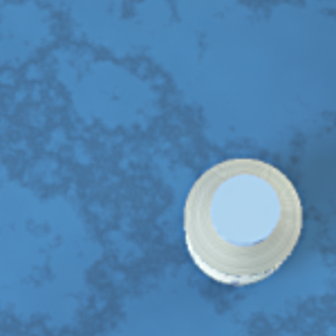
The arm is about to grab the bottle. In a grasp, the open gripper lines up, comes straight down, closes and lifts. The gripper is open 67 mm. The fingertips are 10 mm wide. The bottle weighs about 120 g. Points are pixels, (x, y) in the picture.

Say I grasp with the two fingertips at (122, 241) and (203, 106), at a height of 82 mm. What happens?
The fingers miss it, and close on air.
